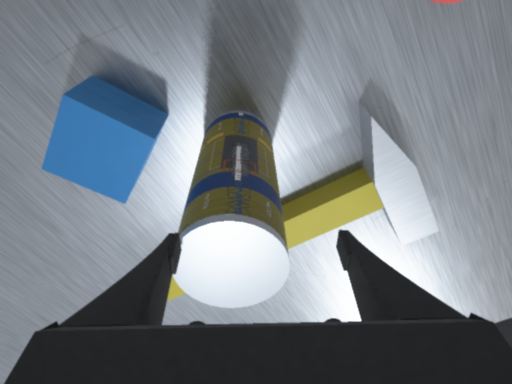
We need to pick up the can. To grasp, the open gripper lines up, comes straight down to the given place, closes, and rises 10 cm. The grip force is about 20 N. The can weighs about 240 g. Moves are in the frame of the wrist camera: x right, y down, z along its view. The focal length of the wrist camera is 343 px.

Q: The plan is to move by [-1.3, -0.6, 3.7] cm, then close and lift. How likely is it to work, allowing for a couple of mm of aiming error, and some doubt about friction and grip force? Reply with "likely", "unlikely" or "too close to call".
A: likely

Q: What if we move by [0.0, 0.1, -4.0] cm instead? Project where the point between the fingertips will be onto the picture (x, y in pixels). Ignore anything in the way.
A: [260, 260]

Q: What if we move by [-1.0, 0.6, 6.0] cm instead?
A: [240, 235]
